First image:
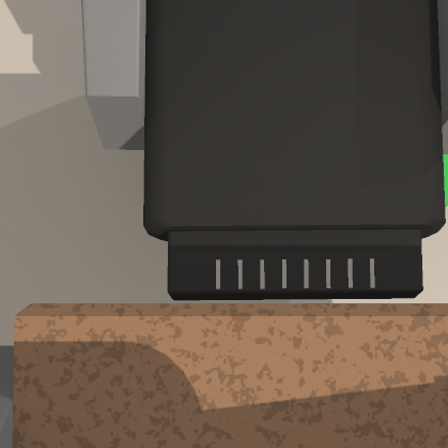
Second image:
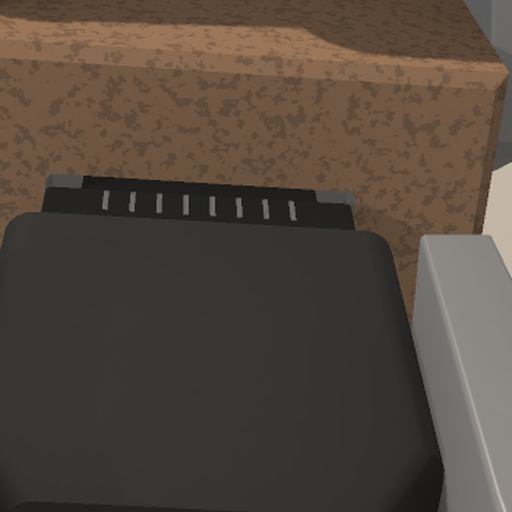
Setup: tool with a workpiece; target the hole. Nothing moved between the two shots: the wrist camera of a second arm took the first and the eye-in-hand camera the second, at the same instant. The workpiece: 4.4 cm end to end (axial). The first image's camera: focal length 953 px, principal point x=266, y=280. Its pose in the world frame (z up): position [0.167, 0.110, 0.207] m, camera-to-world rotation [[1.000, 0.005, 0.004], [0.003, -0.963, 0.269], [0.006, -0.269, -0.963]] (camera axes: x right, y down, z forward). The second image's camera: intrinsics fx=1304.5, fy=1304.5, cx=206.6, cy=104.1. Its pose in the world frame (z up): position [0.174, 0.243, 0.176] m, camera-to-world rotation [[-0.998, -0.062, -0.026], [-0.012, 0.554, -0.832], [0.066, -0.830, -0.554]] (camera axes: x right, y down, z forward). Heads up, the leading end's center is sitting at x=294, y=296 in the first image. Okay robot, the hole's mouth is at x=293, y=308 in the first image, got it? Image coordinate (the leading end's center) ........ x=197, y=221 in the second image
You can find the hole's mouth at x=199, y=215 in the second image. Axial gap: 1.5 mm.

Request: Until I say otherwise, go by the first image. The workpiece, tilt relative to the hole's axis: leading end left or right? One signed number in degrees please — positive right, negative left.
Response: 1
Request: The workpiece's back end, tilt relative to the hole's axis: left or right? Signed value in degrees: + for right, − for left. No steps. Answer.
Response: -1
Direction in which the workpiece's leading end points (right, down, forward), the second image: [-0.01, -0.45, 0.89]
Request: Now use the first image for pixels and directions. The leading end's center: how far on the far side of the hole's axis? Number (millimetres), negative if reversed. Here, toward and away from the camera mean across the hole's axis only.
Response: 0.0
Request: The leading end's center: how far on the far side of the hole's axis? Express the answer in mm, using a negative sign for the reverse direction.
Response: 0.0
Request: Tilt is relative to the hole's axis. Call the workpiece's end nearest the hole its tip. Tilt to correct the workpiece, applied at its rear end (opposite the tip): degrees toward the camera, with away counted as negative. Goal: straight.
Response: 5°
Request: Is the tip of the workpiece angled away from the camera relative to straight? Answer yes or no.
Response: no
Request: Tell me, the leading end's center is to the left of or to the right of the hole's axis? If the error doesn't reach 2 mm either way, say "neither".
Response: neither
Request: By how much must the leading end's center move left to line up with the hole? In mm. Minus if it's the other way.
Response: 0.2
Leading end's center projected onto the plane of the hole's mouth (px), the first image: x=294, y=308
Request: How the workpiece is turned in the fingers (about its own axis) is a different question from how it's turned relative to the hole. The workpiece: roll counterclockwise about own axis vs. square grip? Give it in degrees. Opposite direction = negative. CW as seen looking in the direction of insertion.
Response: -4
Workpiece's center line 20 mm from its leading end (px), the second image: x=197, y=342
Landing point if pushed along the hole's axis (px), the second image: x=197, y=215
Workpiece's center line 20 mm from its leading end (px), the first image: x=292, y=139
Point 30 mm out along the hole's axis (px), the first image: x=292, y=67
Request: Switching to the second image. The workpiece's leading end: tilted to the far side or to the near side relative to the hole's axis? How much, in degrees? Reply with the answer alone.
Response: Near side, 5 deg
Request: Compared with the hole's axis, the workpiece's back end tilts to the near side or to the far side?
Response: Far side
